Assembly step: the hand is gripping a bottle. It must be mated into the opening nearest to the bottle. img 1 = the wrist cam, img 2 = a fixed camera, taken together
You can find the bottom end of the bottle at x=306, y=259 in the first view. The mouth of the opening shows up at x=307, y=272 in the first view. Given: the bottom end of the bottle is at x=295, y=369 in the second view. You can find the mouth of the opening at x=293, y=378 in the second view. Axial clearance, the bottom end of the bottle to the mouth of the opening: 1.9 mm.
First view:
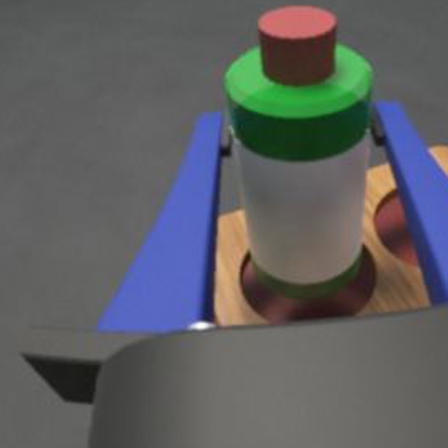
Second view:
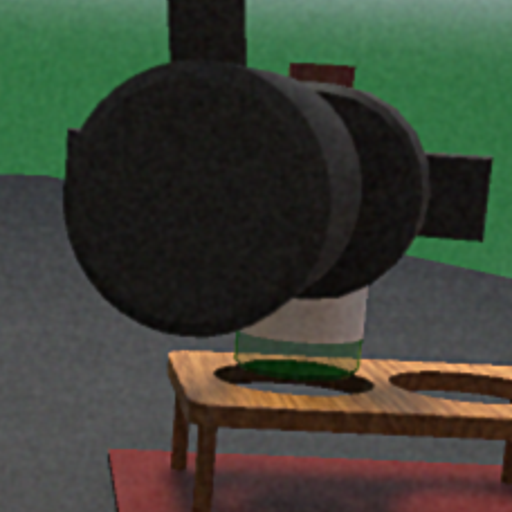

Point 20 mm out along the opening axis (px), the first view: x=306, y=232
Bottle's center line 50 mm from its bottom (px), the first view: x=301, y=138
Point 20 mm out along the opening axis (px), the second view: x=299, y=307
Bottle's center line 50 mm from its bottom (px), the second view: x=311, y=189
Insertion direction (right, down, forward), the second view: [-0.06, 0.97, 0.22]
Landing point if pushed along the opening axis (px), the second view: x=295, y=376
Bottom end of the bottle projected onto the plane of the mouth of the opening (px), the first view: x=306, y=262
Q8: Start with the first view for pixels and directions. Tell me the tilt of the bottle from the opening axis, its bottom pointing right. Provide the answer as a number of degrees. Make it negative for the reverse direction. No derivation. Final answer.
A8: 0.0
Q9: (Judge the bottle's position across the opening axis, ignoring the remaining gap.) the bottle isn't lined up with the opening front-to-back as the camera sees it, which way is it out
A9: back, away from the camera
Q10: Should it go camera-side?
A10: Yes.
